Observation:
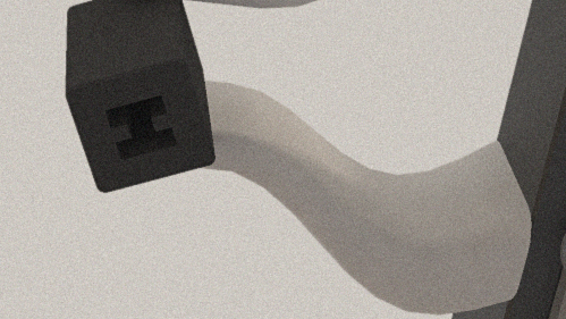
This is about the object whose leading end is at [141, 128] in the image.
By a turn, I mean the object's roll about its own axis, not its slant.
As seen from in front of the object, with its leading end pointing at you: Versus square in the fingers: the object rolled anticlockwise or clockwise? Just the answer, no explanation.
Anticlockwise

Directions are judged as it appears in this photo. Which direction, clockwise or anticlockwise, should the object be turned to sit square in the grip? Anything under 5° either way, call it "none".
Clockwise
